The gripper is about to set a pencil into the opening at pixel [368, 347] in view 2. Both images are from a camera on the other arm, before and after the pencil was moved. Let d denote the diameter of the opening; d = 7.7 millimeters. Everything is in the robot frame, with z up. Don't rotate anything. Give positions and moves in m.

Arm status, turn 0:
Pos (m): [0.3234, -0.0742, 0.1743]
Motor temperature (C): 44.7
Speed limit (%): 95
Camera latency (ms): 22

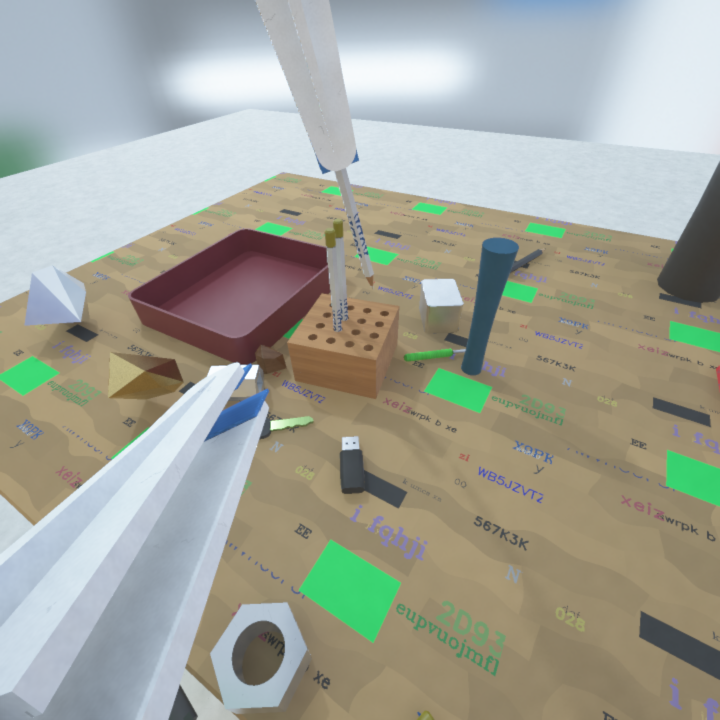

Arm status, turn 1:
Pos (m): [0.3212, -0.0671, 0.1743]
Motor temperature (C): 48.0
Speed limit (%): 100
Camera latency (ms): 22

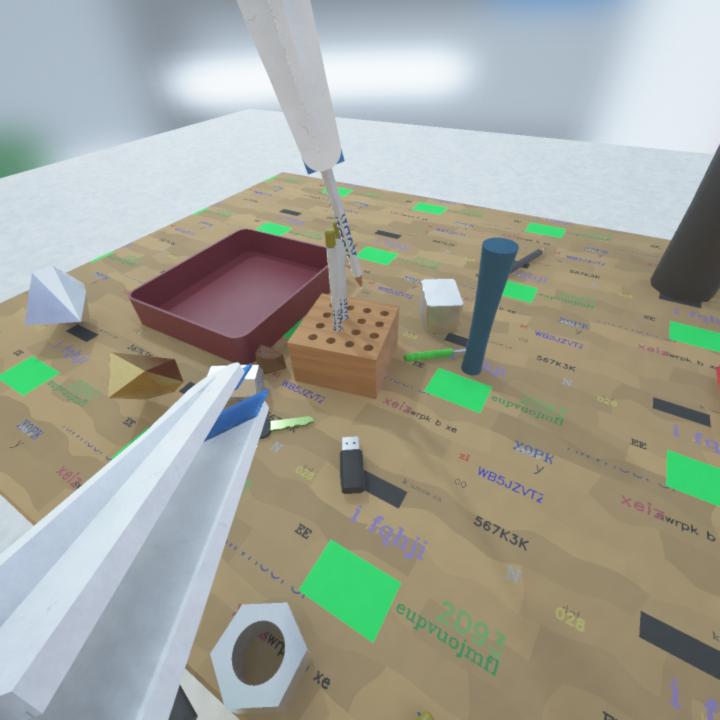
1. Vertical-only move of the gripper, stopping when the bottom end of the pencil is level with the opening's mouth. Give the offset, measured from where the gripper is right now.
[0.0000, 0.0000, -0.0492]

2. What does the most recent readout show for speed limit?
100%
